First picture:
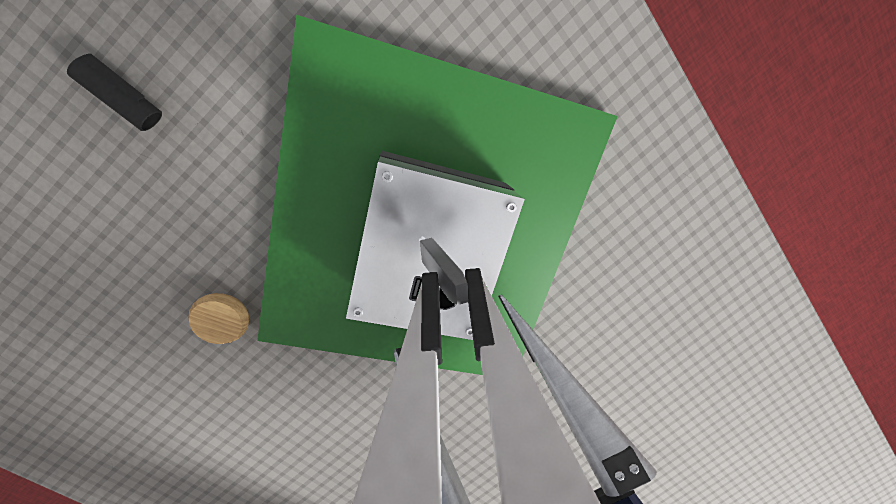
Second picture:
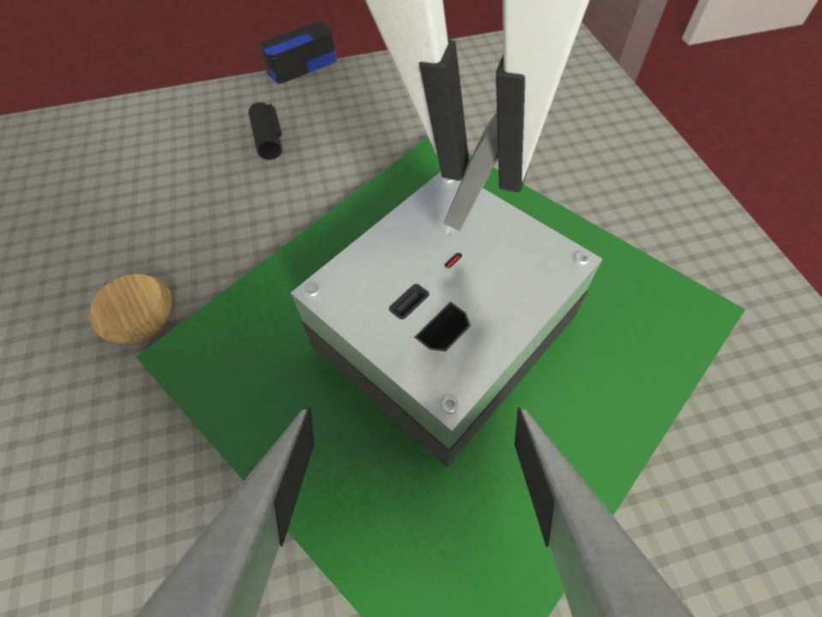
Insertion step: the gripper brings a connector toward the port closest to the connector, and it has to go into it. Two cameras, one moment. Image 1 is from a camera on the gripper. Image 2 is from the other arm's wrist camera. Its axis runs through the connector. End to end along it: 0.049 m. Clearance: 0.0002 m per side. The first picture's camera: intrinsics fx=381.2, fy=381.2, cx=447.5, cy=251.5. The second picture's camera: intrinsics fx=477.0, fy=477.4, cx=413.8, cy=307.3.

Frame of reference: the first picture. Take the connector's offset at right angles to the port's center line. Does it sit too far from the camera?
No.

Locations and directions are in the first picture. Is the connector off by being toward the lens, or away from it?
Toward the lens, 6.6 mm.

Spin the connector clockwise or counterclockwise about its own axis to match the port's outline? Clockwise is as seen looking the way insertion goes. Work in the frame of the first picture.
Clockwise

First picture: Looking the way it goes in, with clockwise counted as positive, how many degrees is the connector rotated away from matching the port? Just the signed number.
-21

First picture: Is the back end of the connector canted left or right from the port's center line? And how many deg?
14° right

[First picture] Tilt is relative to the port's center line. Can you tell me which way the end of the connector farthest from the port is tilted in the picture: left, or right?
Right

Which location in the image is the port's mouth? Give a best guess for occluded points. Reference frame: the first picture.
(429, 248)

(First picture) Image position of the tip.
(422, 244)

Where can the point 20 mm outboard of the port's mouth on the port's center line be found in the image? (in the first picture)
(432, 263)

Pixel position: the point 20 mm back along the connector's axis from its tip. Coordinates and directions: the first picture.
(436, 261)

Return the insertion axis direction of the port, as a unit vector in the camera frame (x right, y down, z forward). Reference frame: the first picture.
[-0.11, -0.36, 0.93]

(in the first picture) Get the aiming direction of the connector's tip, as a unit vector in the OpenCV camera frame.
[-0.36, -0.40, 0.84]

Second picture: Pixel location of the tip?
(452, 225)

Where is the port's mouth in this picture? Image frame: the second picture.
(453, 260)

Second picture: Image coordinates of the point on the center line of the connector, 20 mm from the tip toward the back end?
(467, 192)

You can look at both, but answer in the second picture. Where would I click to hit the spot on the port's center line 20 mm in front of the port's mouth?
(456, 222)

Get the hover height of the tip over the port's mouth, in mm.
10.5

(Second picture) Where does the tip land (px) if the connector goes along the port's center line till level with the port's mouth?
(450, 244)

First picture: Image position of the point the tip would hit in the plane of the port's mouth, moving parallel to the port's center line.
(421, 237)
